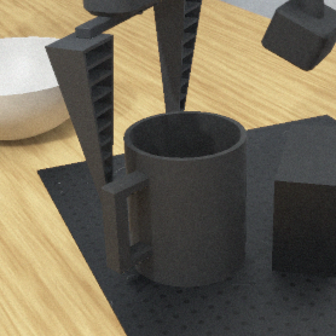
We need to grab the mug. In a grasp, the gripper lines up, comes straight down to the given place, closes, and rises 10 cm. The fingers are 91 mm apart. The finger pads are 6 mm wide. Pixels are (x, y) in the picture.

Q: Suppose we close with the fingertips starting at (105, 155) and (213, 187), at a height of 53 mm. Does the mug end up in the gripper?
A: Yes
